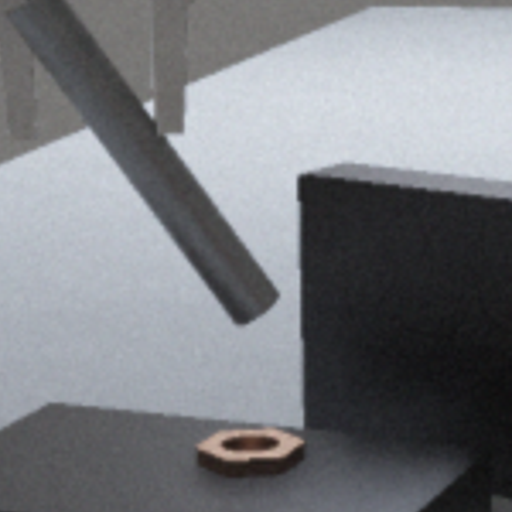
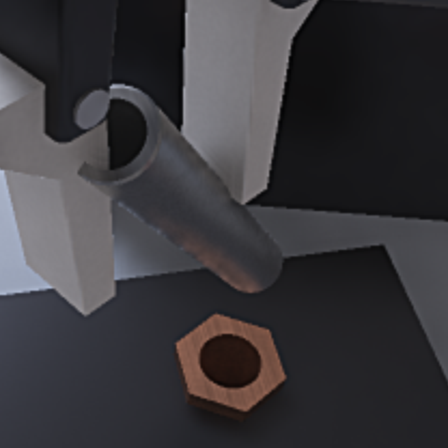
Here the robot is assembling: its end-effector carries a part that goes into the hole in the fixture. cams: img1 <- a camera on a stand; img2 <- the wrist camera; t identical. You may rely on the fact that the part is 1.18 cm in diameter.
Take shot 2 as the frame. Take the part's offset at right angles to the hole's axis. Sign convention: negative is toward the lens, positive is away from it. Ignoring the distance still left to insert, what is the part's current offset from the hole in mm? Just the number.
3.8

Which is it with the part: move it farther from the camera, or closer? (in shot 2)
Move it closer to the camera, 3.8 mm.

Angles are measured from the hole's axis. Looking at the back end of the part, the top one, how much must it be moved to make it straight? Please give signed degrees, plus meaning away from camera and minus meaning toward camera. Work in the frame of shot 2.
+31°

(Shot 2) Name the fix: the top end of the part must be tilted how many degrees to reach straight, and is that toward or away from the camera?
31 degrees away from the camera

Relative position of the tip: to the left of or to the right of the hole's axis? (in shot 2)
Left

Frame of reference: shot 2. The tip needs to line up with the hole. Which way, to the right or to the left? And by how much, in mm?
1.1 mm right

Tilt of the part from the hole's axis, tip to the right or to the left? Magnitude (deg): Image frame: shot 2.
13° right

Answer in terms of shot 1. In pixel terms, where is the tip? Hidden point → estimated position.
(257, 308)

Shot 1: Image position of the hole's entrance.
(250, 443)

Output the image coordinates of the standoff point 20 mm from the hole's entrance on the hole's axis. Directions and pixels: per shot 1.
(247, 354)

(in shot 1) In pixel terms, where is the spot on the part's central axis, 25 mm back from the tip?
(189, 216)

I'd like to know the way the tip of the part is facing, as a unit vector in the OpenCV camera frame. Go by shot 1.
[0.55, 0.74, 0.39]

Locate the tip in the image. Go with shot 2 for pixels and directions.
(251, 261)

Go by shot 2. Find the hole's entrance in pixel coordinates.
(230, 360)

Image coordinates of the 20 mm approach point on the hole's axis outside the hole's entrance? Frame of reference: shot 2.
(245, 306)

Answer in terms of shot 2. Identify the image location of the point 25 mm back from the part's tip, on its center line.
(221, 234)

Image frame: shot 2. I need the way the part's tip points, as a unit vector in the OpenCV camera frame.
[0.31, 0.23, 0.92]

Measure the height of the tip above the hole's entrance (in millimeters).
29.3

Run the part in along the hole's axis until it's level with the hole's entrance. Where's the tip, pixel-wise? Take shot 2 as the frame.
(229, 344)

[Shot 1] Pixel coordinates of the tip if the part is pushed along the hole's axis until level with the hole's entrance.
(261, 439)
